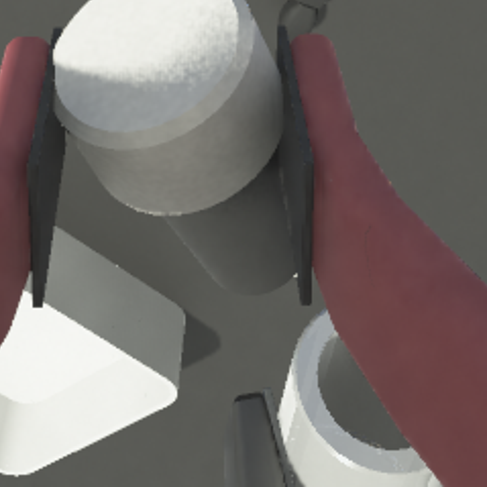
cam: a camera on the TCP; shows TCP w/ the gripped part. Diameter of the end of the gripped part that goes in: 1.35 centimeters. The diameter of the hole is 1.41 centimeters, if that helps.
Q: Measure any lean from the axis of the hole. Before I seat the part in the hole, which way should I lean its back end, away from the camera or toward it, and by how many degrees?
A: Away from the camera, by 9 degrees.
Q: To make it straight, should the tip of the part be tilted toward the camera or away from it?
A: The tip should be tilted 9° toward the camera.
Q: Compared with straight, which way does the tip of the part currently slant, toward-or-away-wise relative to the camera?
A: Away from the camera
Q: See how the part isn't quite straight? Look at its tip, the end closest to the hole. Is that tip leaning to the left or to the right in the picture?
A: Right
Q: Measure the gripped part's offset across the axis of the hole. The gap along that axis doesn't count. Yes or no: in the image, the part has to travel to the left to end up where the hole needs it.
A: No
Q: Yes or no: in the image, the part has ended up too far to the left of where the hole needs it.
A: Yes
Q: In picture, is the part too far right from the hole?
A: No
